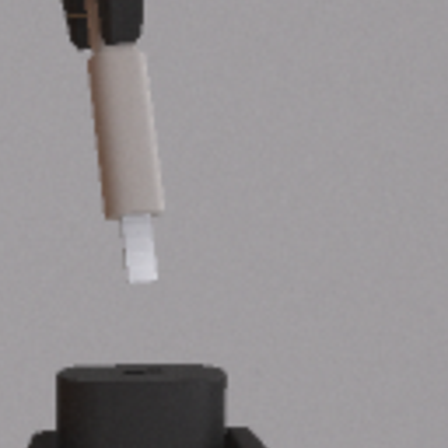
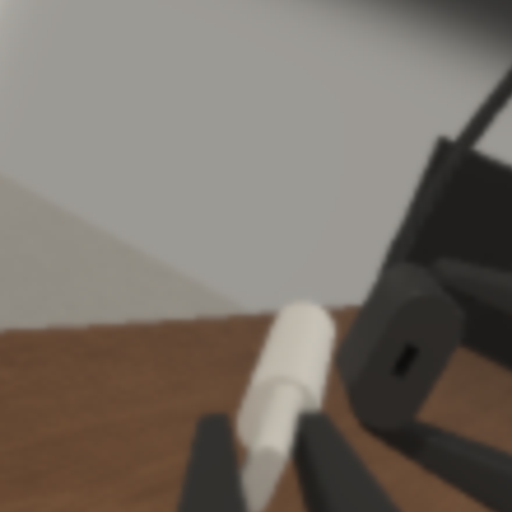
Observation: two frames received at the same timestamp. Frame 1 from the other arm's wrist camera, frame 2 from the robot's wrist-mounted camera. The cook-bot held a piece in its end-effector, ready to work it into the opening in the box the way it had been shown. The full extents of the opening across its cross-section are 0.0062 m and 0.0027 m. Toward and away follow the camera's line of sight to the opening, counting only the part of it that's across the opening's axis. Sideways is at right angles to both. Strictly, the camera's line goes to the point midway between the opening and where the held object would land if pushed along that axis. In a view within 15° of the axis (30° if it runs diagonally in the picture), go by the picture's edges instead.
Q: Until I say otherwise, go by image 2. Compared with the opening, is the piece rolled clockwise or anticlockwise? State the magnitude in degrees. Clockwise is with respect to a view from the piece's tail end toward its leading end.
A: Can't tell exactly from this view: somewhere between 24 degrees clockwise and 15 degrees anticlockwise. I'd look again from closer, or from another side.

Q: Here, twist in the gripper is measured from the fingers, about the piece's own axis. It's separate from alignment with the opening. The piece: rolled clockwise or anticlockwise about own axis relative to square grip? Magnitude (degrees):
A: Can't tell exactly from this view: somewhere between 30 degrees clockwise and 8 degrees anticlockwise. I'd look again from closer, or from another side.

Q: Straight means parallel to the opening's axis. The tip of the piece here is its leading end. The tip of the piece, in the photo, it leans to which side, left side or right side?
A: right

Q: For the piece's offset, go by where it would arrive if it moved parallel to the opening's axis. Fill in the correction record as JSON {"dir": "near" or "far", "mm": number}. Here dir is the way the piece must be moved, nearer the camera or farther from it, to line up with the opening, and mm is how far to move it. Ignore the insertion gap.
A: {"dir": "far", "mm": 19.9}

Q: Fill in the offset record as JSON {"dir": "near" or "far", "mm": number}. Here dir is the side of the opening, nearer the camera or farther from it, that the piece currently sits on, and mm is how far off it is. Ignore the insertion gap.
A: {"dir": "near", "mm": 19.9}

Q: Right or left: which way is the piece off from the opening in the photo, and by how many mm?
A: Left, 11.4 mm

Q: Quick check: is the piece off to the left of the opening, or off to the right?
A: It's off to the left.

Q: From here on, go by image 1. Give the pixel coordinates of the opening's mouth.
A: [142, 371]

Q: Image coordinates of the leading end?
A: [142, 282]

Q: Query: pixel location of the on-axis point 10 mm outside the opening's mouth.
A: [143, 309]

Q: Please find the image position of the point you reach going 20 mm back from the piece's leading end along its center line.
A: [130, 176]

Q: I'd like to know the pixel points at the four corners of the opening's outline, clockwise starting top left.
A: [121, 370], [160, 369], [162, 373], [123, 373]

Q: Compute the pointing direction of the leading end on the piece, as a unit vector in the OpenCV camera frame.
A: [0.10, 0.98, -0.15]

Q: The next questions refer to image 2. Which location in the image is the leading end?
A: [308, 313]

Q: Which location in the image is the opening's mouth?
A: [405, 361]

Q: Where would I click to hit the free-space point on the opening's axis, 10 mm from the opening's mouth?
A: [416, 381]

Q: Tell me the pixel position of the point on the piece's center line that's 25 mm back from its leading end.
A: [292, 367]

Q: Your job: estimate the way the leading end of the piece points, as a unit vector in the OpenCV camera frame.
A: [0.23, -0.15, 0.96]

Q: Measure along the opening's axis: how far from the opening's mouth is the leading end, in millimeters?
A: 12.2 mm

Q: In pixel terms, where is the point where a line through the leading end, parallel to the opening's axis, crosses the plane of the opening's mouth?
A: [300, 292]

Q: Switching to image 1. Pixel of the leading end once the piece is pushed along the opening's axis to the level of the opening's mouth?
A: [141, 347]

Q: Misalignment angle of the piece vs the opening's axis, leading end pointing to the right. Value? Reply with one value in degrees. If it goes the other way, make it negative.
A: 7
